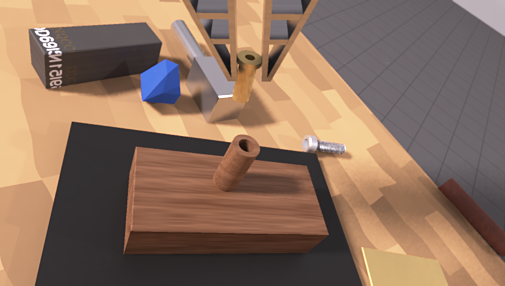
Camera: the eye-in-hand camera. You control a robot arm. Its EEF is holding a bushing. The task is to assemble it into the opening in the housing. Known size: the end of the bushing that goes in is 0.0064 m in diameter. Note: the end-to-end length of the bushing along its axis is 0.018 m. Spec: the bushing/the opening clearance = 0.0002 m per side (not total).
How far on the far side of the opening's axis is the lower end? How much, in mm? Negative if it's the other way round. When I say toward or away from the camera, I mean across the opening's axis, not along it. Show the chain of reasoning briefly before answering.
Lower end at [240, 97], opening at [246, 145]
Gap along the axis ≈ 17.3 mm
Pushed straight in, it lands at [225, 127]
Its miss has a component of 5.6 px further from the camera
Scale that way ≈ 1.69 px/mm
Offset = 5.6 / 1.69 = 3.3 mm
Answer: +3.3
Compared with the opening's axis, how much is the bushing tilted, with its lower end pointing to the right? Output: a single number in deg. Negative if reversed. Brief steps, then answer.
Lower end at [240, 97]
10 mm back along its center line: [245, 75]
If it were straight, that would be at [250, 77]
The difference has a component of 4.9 px to the left
At about 2.82 px/mm, that's 4.9 / 2.82 = 1.7 mm
Its top leans asin(1.7 / 10) = 10° that way, so its lower end points to the right
Answer: +10
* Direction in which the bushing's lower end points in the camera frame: [-0.21, 0.67, 0.71]
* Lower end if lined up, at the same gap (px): [263, 116]
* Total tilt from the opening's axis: 10°
